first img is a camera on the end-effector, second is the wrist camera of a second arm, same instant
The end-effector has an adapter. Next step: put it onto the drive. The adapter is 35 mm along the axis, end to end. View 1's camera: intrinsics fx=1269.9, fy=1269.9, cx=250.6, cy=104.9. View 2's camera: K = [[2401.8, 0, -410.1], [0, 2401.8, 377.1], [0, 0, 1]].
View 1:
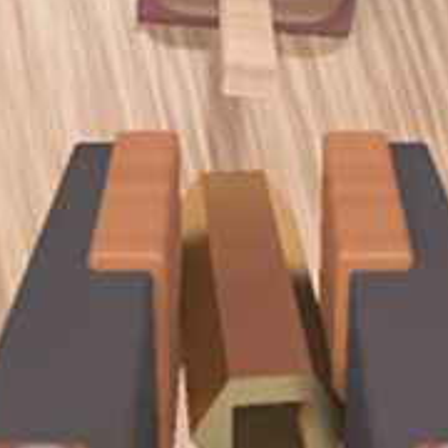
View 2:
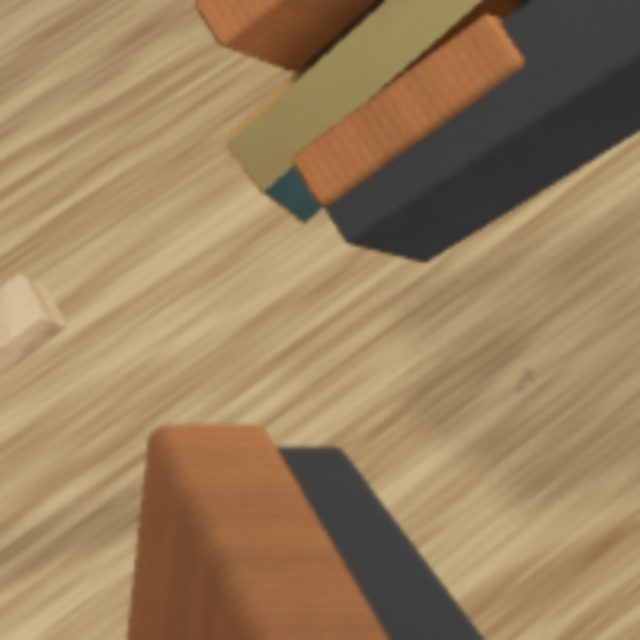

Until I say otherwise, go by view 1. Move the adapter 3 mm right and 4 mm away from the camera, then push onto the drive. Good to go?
Not yet. That move goes the wrong way. Swing the adapter's rear end 4 degrees left, pivoting on its leading end. Roll it 5 degrees clockwise, as seen from its rear end. Shift the adapter 3 mm right and 4 mm towards the camera. Then push it straight on.
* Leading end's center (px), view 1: (231, 217)
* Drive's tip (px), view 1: (249, 74)
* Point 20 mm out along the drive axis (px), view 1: (255, 153)
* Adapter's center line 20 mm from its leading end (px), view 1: (251, 326)
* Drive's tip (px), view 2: (42, 300)
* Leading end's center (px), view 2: (265, 178)
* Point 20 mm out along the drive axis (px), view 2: (182, 194)
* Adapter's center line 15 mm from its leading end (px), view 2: (372, 83)
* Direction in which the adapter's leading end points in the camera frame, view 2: [-0.63, 0.63, 0.45]
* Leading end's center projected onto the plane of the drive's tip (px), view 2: (69, 325)
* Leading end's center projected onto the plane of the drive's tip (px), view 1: (227, 100)
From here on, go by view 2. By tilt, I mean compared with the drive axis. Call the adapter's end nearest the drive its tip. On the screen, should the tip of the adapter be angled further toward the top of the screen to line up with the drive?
Yes
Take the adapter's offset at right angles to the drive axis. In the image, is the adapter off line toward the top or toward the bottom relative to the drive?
Toward the bottom
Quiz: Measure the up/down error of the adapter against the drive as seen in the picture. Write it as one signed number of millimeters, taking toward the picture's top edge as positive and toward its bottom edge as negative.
-4 mm
